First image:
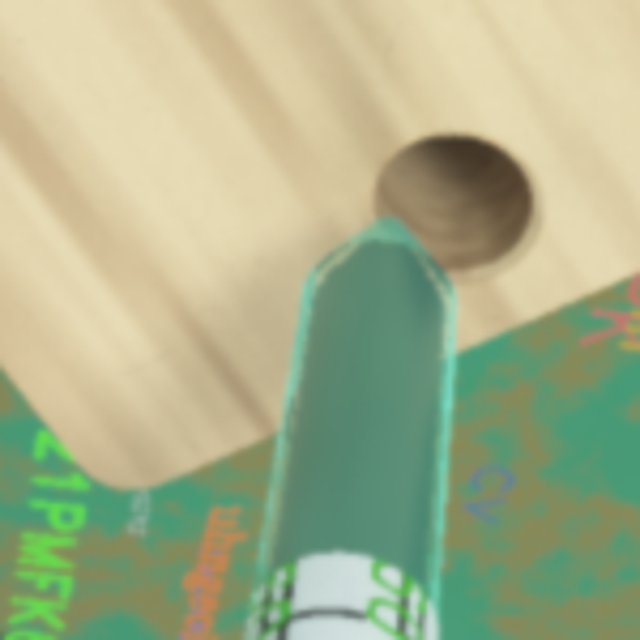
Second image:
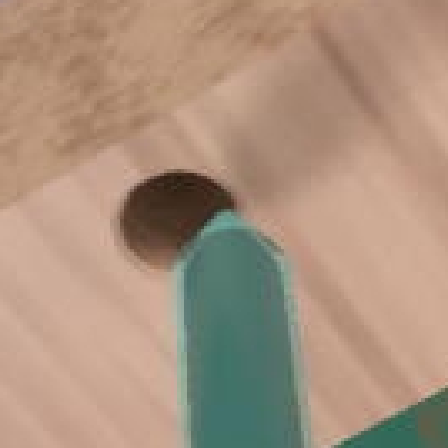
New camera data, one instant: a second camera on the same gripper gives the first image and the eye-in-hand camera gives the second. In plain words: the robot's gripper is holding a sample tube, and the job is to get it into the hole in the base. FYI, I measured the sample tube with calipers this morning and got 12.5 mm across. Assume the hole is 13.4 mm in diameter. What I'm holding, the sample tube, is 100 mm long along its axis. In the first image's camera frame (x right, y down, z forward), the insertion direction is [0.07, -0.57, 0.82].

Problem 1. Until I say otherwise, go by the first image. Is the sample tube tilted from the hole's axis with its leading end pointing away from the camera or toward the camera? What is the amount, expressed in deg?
0 deg

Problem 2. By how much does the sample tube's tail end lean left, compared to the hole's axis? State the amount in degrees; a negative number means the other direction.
0

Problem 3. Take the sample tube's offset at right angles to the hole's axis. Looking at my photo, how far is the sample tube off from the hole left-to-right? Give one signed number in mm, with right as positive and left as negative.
-5 mm

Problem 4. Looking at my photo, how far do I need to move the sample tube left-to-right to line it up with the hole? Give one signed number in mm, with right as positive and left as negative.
+5 mm

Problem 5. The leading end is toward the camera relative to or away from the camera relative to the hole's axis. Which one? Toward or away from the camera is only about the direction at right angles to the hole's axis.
away

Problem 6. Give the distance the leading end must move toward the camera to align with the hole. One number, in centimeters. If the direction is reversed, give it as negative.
0.2

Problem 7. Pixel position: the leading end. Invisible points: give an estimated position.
(387, 232)

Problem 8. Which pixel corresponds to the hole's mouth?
(452, 209)

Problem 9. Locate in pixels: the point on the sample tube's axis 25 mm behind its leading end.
(367, 407)

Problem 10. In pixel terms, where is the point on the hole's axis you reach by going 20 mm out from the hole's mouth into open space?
(442, 344)

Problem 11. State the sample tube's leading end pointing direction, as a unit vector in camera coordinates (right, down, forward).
[0.07, -0.57, 0.82]

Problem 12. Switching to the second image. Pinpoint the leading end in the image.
(227, 222)

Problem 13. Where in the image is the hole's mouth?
(180, 226)

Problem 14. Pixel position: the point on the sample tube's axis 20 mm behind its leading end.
(236, 323)

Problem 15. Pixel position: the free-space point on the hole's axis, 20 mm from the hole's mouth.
(184, 327)

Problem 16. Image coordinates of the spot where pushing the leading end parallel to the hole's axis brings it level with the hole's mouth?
(226, 214)

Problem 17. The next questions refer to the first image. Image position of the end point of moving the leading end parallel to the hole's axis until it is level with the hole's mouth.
(389, 221)
